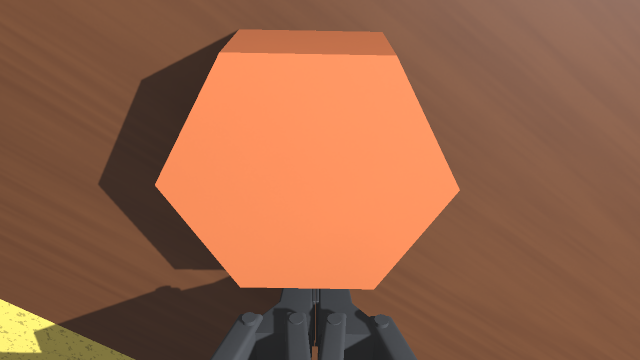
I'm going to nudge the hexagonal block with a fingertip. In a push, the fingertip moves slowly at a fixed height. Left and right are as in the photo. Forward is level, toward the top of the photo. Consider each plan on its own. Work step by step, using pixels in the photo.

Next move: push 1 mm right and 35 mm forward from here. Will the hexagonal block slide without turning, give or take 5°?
Center of mass: (308, 163)
Path: (315, 283) to (317, 208)
Looking along the push, its line passes 3 mm right of the center of mass.
That leaves almost no lever to turn it.
Answer: Yes

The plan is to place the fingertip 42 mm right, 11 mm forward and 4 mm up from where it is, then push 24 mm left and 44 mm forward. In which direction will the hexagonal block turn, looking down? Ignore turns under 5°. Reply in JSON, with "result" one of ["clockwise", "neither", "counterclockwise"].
Center of mass: (308, 163)
Path: (426, 267) to (368, 163)
Looking along the push, its line passes 16 mm right of the center of mass.
Pushing on the right turns it counterclockwise.
Answer: {"result": "counterclockwise"}

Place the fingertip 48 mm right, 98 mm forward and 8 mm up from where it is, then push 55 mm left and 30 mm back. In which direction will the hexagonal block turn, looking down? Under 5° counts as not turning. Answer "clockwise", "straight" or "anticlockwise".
Center of mass: (308, 163)
Path: (487, 30) to (292, 132)
Looking along the push, its line passes 12 mm right of the center of mass.
Pushing on the right turns it counterclockwise.
Answer: anticlockwise

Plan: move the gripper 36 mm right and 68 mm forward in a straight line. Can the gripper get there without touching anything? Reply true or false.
Path of the gripper's tip: (315, 283) to (426, 122)
Height above the table: 7 mm to 7 mm
After 9 mm, a finger hits the hexagonal block at (368, 287).
Answer: false

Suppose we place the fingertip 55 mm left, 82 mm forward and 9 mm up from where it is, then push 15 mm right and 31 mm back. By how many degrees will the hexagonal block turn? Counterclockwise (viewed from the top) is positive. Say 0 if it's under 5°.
Center of mass: (308, 163)
Path: (125, 87) to (191, 180)
Looking along the push, its line passes 37 mm right of the center of mass.
Pushing on the right turns it counterclockwise.
Answer: 25
